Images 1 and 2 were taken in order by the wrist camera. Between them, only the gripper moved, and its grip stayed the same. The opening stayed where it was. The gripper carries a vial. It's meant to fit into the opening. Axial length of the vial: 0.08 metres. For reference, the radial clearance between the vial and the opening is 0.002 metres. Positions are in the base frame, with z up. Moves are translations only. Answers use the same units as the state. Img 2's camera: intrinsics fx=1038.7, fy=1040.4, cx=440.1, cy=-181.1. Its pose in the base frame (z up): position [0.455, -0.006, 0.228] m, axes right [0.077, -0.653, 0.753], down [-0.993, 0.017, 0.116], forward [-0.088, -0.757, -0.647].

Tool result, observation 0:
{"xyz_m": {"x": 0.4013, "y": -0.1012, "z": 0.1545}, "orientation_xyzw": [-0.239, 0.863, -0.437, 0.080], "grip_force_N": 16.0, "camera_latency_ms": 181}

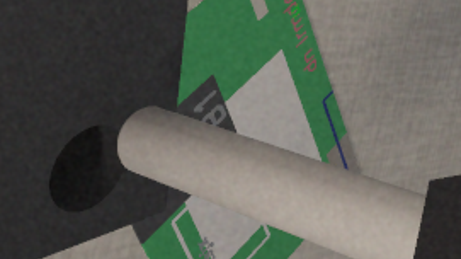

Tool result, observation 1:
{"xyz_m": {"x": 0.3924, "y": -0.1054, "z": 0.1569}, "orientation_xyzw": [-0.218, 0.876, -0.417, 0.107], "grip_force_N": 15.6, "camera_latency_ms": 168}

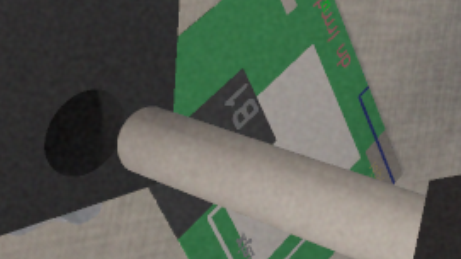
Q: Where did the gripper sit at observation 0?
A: {"x": 0.4013, "y": -0.1012, "z": 0.1545}

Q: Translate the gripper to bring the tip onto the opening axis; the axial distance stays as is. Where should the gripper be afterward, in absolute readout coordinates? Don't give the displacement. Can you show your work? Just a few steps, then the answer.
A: Now at {"x": 0.3924, "y": -0.1054, "z": 0.1569}
Move by {"x": -0.0015, "y": 0.0037, "z": 0.0000}
x: 0.3924 - 0.0015 = 0.3909
y: -0.1054 + 0.0037 = -0.1017
z: 0.1569 + 0.0000 = 0.1569
Final answer: {"x": 0.3909, "y": -0.1017, "z": 0.1569}
